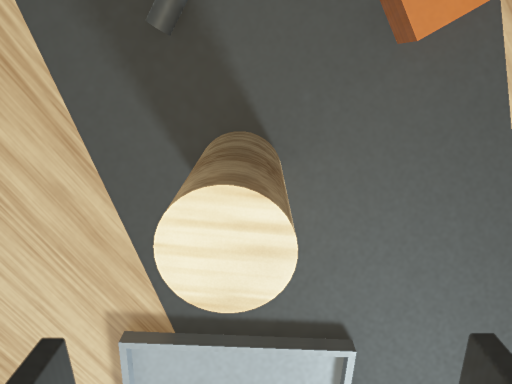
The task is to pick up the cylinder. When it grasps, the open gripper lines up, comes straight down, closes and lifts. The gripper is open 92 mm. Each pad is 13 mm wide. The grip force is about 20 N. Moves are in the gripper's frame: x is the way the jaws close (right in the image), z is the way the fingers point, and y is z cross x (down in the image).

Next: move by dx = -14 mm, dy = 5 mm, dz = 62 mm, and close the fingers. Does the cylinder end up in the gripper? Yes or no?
No

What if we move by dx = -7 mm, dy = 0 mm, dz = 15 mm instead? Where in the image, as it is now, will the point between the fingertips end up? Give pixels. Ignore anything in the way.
(240, 318)

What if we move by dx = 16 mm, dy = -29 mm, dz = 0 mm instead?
(340, 253)

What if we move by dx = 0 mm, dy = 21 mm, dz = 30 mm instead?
(265, 339)

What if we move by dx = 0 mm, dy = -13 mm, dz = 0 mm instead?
(264, 317)
